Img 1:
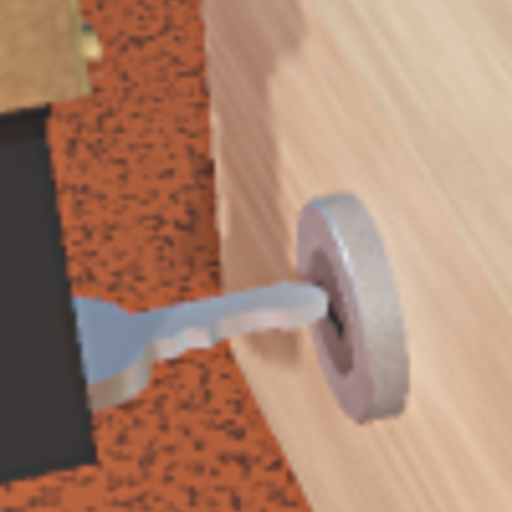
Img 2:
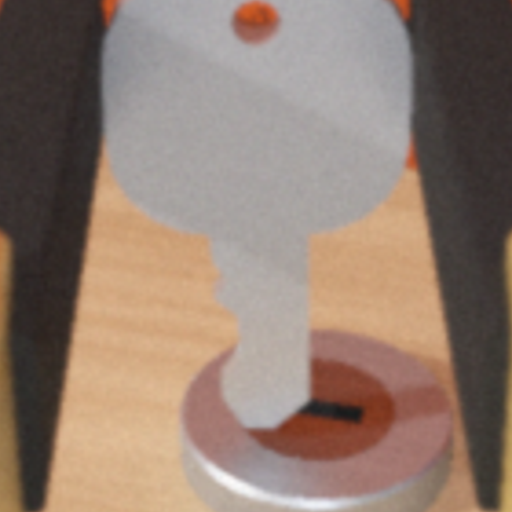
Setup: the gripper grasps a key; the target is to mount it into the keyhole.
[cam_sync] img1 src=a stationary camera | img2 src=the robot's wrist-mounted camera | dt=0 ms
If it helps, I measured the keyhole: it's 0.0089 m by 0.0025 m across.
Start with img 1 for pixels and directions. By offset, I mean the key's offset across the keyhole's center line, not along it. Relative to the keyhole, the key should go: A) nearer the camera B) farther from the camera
B

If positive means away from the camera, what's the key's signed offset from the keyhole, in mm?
-6.4 mm

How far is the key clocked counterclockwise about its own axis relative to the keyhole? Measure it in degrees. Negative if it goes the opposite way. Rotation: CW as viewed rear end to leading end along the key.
15
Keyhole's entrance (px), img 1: (331, 312)
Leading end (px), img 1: (324, 299)
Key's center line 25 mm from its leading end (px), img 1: (98, 347)
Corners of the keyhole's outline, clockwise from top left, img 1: (318, 281), (344, 326), (344, 344), (319, 299)
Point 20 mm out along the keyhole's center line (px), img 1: (155, 350)
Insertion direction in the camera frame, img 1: [0.91, -0.23, 0.35]
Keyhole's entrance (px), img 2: (316, 408)
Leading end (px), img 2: (259, 419)
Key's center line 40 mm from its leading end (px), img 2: (256, 23)
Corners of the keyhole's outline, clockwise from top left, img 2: (272, 392), (365, 407), (360, 424), (266, 408)
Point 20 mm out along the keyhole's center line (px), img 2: (317, 226)
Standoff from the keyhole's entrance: 2.0 mm
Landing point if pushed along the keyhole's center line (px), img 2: (259, 436)
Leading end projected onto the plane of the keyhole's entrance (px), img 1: (341, 296)
